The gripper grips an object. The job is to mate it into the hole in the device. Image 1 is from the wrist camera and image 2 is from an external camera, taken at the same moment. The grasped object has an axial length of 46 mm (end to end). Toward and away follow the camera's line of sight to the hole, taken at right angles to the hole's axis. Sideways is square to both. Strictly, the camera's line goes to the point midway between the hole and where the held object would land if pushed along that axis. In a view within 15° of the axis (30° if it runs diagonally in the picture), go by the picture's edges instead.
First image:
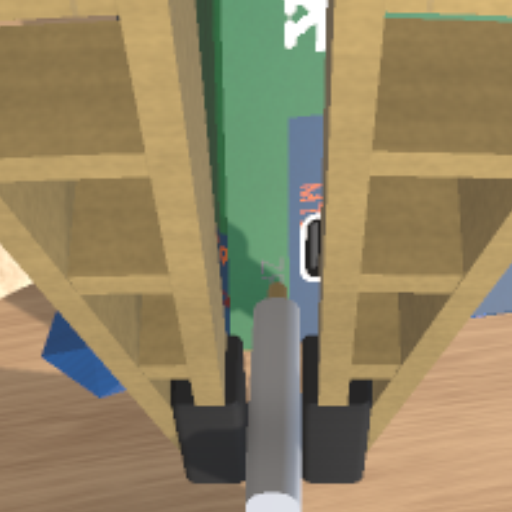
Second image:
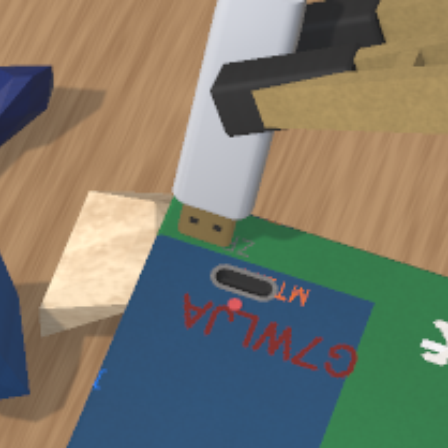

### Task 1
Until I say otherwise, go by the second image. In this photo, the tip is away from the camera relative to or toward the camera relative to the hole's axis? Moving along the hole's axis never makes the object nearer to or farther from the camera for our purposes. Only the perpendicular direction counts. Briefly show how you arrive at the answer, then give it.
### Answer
The second image: tip at [203, 236], hole at [244, 282]
The first image: tip at [277, 308], hole at [316, 248]
Let g be the gap along the axis, d the offset away from the second image's camera, and s the offset to the right in the second image
s ≈ -7.0 mm
In the second image it looks 5.7 mm out along the axis: 0.56 g + 0.83 d + 0.01 s = 5.7
In the first image it looks 4.2 mm out along the axis: 0.55 g - 0.24 d - 0.8 s = 4.2
Solving: g = 0.4 mm, d = 6.7 mm
Answer: away
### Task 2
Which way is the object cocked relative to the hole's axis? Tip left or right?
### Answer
left
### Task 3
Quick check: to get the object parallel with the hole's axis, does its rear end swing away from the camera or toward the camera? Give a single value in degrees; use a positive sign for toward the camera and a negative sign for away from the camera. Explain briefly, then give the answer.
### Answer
If it were straight, the object would be seen about 35° from end-on
It's seen about 50° from end-on
Its rear end leans 50 - 35 = 15° away from the camera, so its tip points toward the camera
Answer: 15
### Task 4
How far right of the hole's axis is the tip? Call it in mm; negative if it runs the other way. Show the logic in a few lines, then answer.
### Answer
Tip at [203, 236], hole at [244, 282]
Gap along the axis ≈ 0.5 mm
Pushed straight in, it lands at [203, 237]
Its miss has a component of 47.7 px left
Scale that way ≈ 6.78 px/mm
Offset = 47.7 / 6.78 = 7.0 mm
Answer: -7.0
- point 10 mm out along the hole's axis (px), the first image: [339, 285]
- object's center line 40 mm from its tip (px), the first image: [273, 499]
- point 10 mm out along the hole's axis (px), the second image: [251, 244]
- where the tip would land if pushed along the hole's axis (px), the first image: [276, 306]
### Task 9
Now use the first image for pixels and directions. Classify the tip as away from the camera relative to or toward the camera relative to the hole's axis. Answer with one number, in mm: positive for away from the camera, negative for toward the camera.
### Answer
5.1
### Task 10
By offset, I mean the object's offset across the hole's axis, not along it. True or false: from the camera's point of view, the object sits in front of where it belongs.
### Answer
False
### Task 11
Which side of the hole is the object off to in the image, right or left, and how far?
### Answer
Left, 8.3 mm
